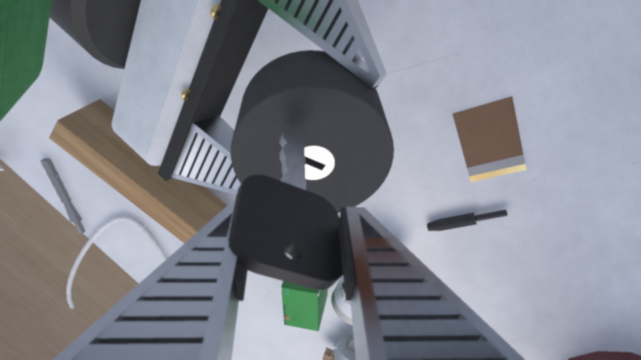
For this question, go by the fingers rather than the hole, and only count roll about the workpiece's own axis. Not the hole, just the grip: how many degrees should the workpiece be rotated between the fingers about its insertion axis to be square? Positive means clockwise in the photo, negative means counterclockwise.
-26°

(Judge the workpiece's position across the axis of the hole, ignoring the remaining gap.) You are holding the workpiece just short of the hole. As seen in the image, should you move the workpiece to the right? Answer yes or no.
Yes

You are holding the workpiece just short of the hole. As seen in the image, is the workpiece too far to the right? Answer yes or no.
No

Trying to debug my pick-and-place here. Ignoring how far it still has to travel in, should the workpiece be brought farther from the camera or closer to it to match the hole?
Farther

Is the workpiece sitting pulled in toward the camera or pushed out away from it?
Pulled in toward the camera, 14 mm.

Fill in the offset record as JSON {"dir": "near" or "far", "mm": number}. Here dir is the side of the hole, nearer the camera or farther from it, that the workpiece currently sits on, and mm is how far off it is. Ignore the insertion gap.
{"dir": "near", "mm": 14}
